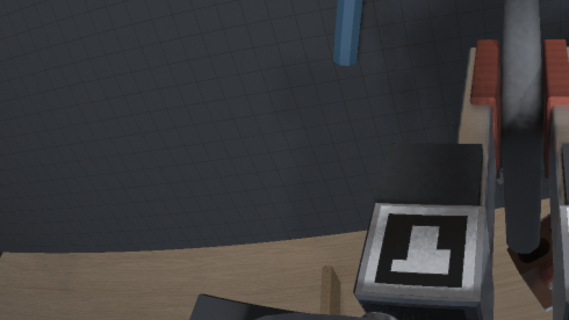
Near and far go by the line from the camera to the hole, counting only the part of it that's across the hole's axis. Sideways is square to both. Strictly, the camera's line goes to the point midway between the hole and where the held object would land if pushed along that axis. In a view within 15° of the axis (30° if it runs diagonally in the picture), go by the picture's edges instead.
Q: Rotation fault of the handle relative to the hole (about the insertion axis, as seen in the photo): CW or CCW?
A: CW

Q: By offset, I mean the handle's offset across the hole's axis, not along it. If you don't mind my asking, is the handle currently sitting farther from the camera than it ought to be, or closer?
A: closer

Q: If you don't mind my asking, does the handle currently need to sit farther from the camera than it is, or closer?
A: farther

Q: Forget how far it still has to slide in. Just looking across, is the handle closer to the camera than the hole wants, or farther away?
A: closer

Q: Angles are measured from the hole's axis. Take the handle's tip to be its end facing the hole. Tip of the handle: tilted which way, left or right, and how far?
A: 16° to the left

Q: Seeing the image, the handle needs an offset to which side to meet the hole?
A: The right

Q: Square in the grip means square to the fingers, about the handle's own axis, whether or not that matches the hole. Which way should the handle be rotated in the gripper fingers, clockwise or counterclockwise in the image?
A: Counterclockwise

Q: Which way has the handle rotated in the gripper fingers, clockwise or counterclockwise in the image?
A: Clockwise

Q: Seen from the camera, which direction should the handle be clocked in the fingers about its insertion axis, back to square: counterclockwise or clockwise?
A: counterclockwise
